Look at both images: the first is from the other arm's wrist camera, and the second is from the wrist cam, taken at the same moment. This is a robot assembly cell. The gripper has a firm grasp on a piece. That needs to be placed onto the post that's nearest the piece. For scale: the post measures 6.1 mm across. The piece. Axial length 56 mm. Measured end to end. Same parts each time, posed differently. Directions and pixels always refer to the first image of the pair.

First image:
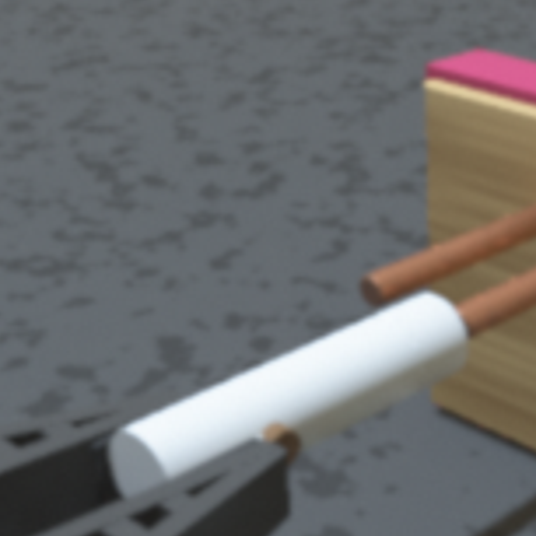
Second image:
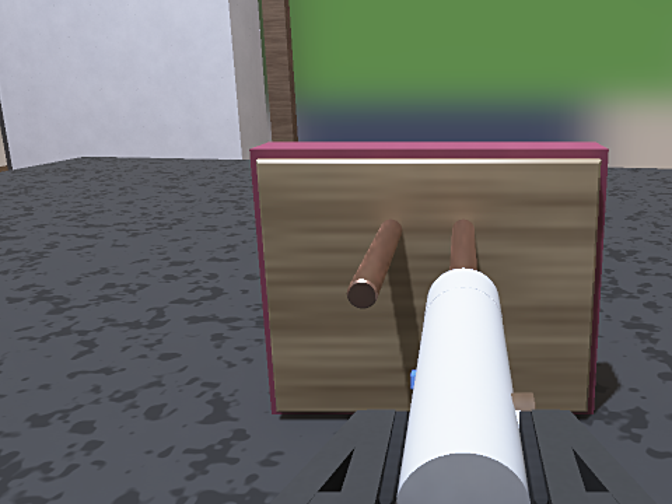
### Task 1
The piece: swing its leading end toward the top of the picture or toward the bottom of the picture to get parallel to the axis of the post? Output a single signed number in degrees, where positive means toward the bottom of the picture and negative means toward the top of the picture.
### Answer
0

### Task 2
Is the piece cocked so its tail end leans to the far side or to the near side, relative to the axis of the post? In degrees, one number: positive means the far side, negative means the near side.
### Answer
0

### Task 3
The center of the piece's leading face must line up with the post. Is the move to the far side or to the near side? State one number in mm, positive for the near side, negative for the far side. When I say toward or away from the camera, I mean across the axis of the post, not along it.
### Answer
0
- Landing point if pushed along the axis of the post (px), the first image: x=454, y=326

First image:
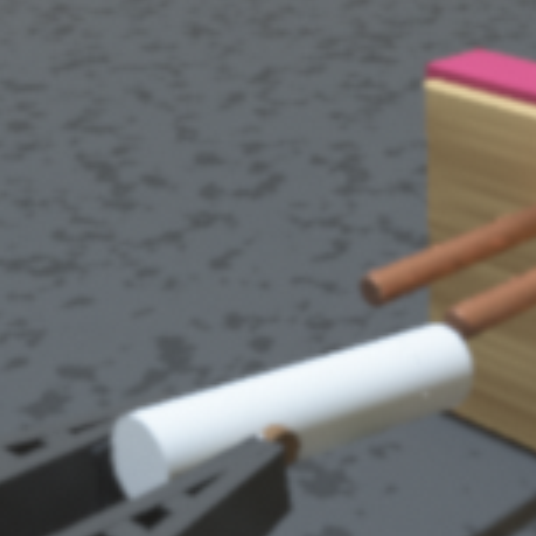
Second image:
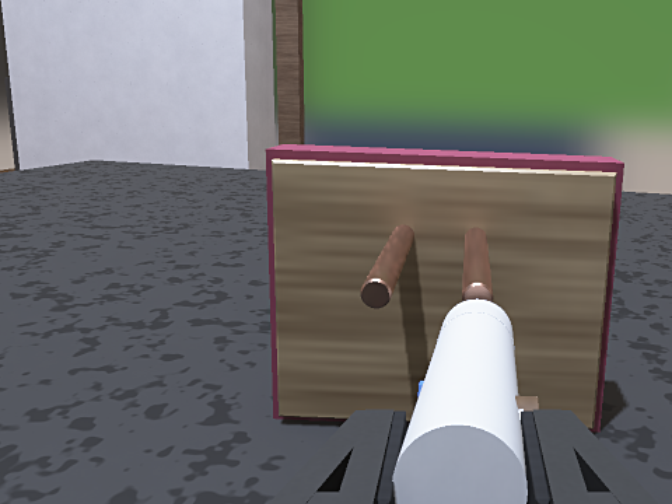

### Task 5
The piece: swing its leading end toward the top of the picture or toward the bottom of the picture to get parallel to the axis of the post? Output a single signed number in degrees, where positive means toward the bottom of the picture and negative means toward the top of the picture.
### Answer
-7

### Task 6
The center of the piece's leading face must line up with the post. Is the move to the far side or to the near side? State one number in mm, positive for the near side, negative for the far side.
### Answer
4
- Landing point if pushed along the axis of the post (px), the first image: x=455, y=360

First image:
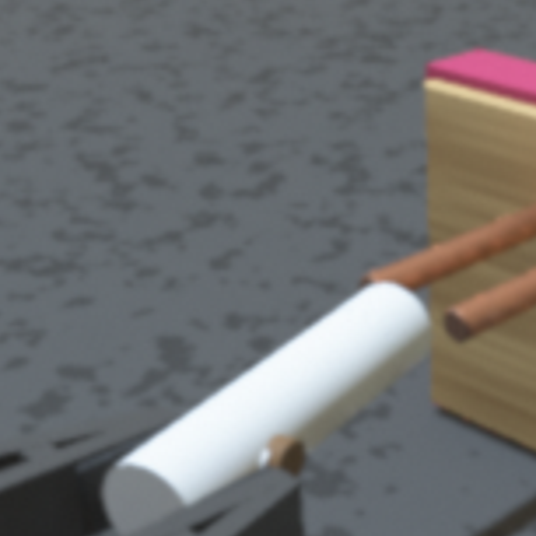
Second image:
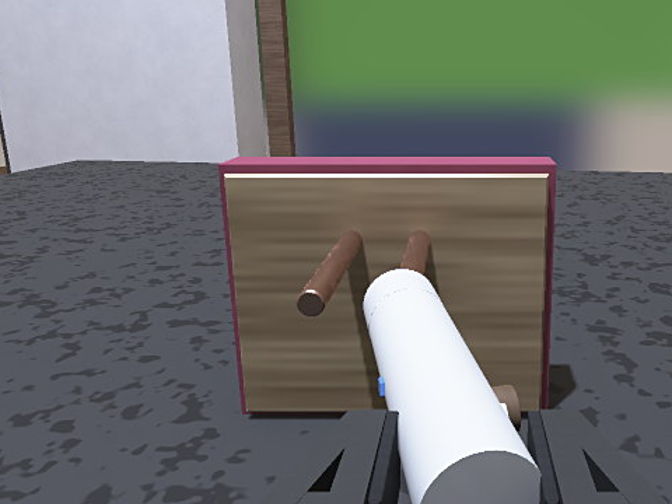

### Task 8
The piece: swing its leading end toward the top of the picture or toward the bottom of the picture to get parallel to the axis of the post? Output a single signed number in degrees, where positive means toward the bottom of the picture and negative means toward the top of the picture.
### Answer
8

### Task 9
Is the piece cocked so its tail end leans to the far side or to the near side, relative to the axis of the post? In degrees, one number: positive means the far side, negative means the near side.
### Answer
-12

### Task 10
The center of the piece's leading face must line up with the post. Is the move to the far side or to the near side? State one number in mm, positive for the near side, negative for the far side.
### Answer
-4
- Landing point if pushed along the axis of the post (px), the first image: x=458, y=295
